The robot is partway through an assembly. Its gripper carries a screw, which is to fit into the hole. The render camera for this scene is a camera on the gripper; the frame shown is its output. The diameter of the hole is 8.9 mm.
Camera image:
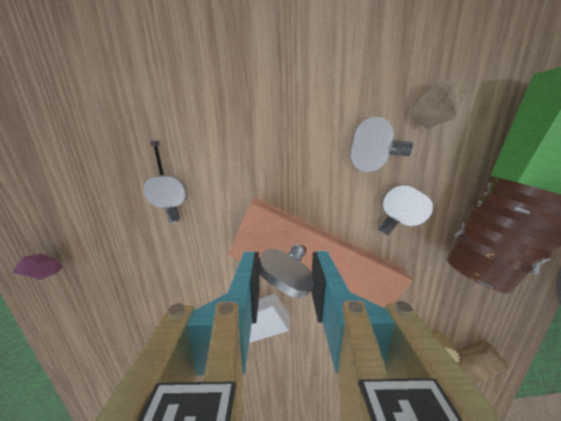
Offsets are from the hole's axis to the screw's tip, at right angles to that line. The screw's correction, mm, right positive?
1.2 mm
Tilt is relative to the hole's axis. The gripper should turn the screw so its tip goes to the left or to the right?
So the tip goes to the left.
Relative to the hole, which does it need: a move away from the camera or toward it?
away
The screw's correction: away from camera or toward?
Away from the camera.
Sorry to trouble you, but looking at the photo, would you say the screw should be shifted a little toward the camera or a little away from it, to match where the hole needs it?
away
